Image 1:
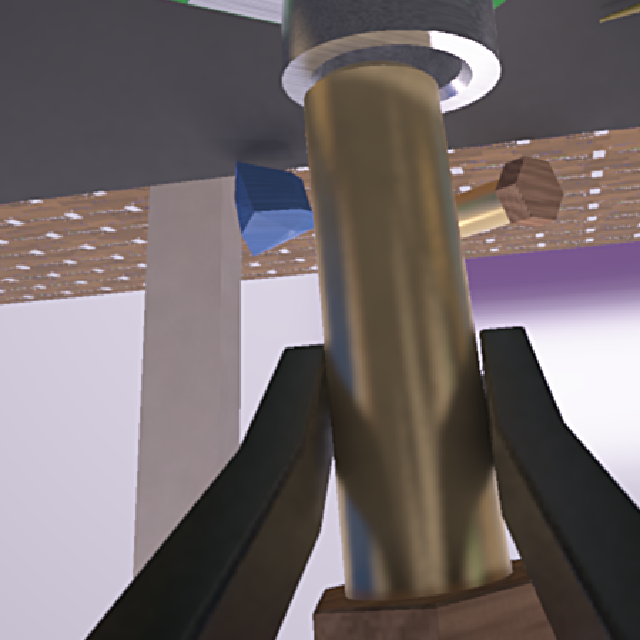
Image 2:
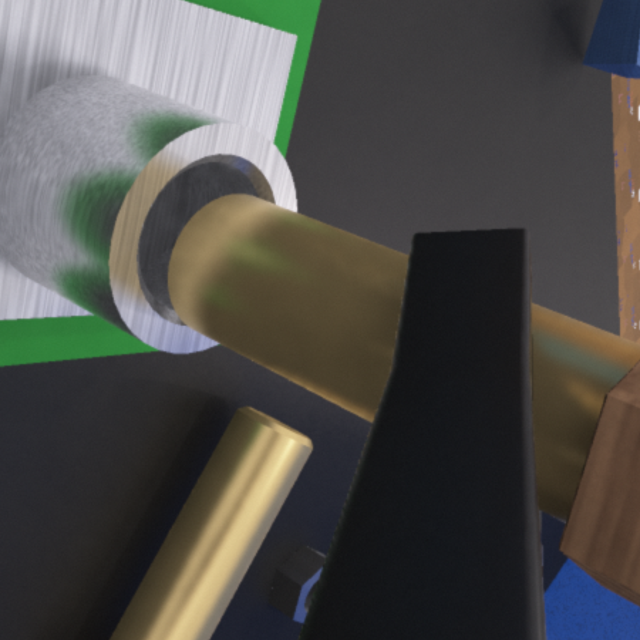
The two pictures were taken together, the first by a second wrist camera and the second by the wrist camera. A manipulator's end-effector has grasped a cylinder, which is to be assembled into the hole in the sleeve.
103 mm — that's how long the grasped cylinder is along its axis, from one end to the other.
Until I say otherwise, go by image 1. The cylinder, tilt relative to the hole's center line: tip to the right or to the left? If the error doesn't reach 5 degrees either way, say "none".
none
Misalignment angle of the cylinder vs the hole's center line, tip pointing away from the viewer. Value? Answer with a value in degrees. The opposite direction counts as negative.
2.2
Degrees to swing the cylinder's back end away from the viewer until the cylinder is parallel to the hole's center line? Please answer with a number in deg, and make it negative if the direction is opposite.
2.2
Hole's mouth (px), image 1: x=392, y=81
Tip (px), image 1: x=370, y=87
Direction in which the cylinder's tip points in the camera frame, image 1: [-0.13, -0.93, 0.35]
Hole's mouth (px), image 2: x=211, y=242
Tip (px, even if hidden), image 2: x=222, y=262
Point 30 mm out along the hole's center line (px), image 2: x=337, y=300
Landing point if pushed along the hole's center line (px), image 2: x=219, y=261
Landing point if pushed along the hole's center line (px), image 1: x=369, y=83
